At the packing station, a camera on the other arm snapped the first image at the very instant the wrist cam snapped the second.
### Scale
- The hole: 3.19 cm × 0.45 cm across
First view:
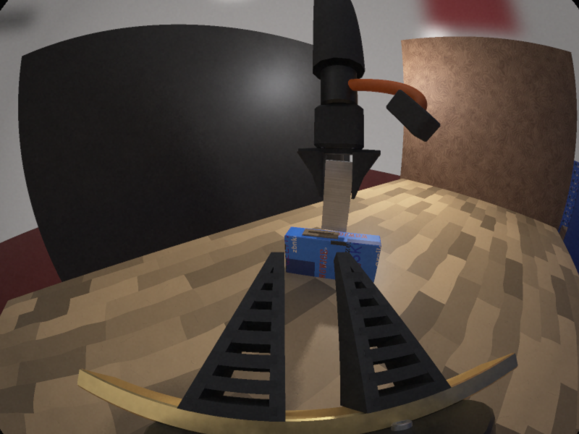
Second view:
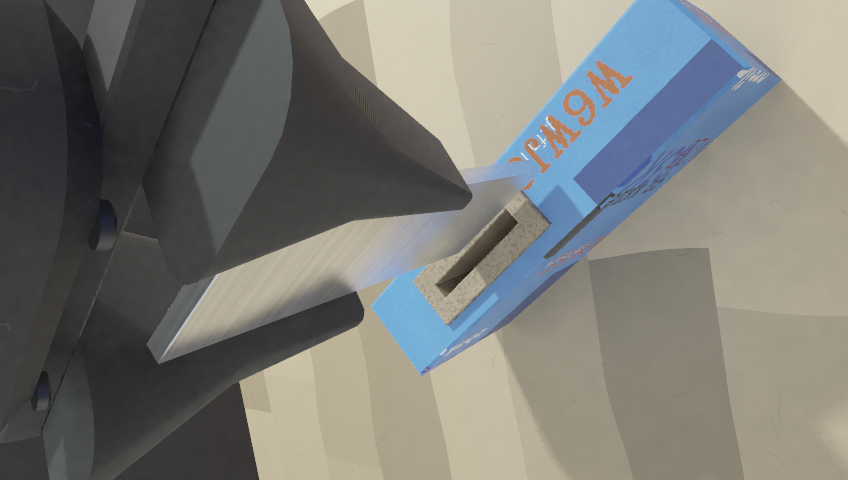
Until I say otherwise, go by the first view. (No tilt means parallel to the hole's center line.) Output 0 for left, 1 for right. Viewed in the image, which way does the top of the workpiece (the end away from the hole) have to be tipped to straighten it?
0
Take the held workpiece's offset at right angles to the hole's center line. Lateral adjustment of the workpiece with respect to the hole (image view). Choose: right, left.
Left
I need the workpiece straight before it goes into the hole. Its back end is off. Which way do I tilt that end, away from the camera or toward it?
Away from the camera.
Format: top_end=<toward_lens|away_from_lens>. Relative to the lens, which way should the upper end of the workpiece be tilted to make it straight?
top_end=away_from_lens
